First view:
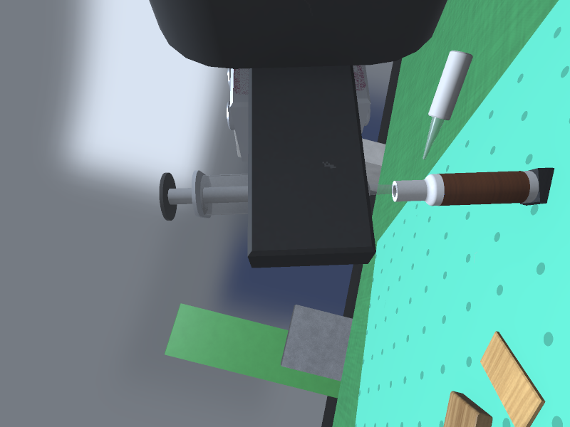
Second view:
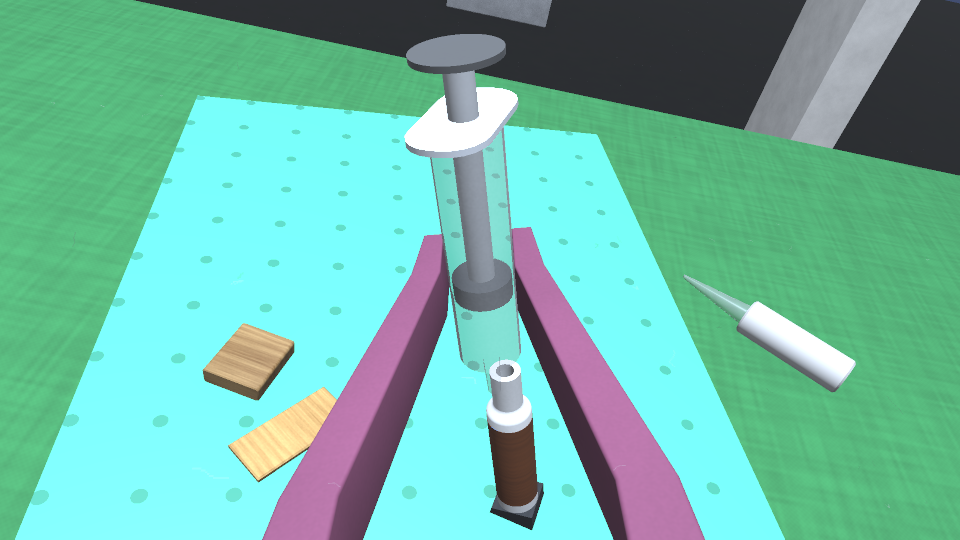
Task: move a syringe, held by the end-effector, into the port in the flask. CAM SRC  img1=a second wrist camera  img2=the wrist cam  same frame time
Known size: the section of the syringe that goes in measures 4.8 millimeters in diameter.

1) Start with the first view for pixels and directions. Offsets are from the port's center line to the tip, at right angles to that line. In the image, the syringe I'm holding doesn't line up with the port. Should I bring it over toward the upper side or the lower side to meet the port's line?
lower

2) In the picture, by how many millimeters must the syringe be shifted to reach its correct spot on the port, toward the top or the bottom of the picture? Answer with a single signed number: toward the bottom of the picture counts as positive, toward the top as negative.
+1 mm

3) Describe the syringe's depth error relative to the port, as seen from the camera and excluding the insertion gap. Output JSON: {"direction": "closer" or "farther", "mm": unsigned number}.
{"direction": "closer", "mm": 10}

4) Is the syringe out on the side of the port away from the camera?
No
